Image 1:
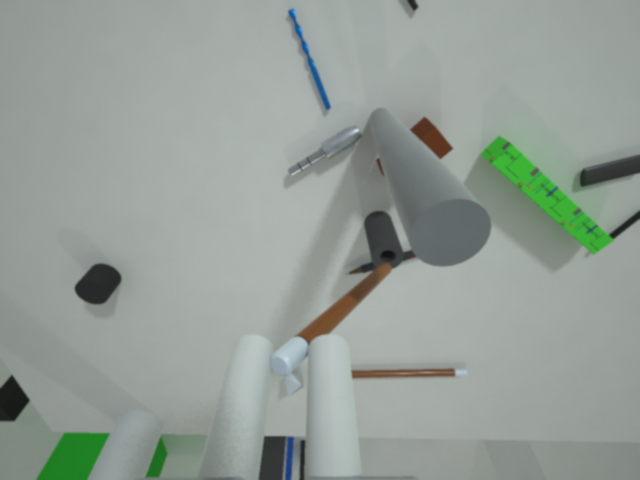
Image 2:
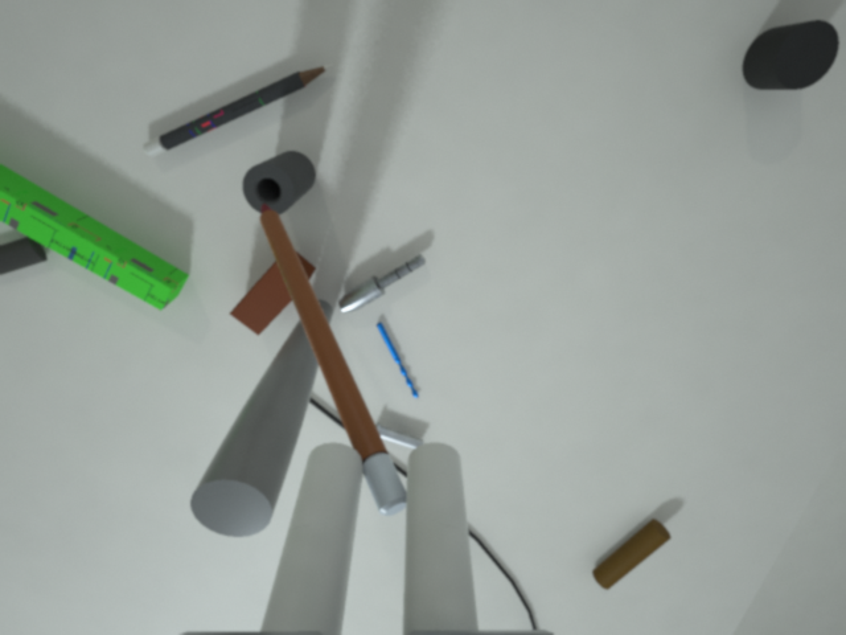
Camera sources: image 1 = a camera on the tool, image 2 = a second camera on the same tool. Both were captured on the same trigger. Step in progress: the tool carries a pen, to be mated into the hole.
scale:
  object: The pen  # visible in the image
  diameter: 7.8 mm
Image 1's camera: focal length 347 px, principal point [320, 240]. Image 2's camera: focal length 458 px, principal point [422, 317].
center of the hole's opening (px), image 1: [387, 257]
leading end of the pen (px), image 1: [390, 264]
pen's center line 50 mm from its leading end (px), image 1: [366, 285]
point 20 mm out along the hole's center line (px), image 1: [393, 275]
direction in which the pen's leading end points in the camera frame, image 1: [0.43, -0.16, 0.89]
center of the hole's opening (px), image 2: [268, 190]
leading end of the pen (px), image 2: [262, 202]
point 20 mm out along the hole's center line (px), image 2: [253, 200]
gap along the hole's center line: 11.8 mm
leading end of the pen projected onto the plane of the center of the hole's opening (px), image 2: [270, 196]
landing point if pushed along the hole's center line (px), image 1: [387, 254]
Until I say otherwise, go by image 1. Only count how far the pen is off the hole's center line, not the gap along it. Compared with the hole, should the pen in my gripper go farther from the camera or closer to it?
It should go farther from the camera.
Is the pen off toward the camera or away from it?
toward
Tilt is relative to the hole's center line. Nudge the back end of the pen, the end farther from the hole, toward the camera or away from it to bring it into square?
Away from it
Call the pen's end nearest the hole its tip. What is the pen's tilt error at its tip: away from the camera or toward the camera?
The tip is off by 29° away from the camera.
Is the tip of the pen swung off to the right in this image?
Yes.
